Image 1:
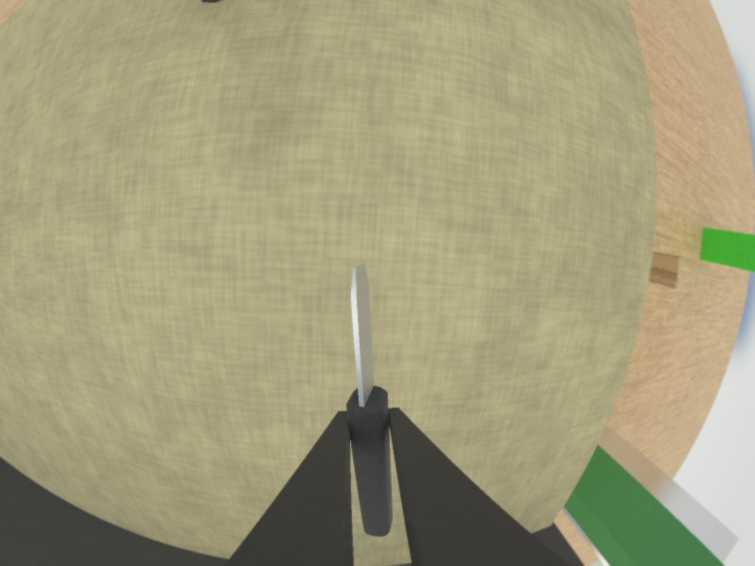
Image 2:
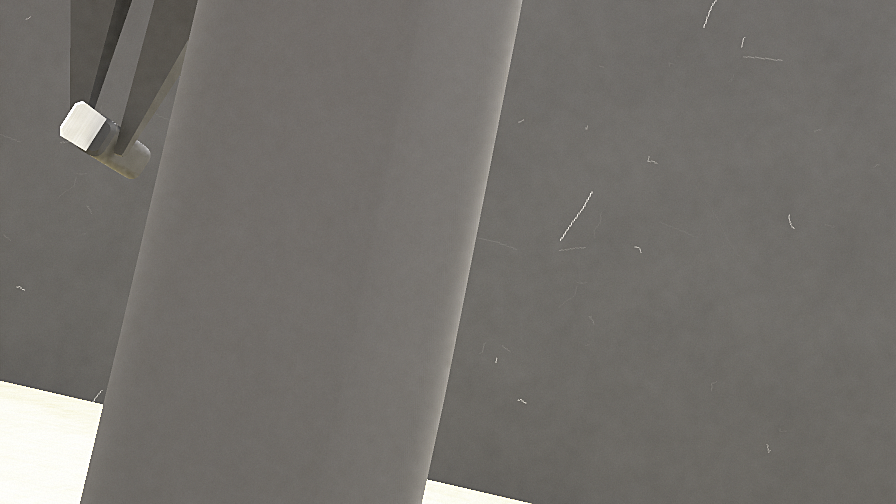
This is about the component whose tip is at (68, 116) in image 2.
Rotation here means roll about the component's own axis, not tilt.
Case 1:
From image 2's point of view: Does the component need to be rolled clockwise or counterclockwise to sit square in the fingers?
counterclockwise
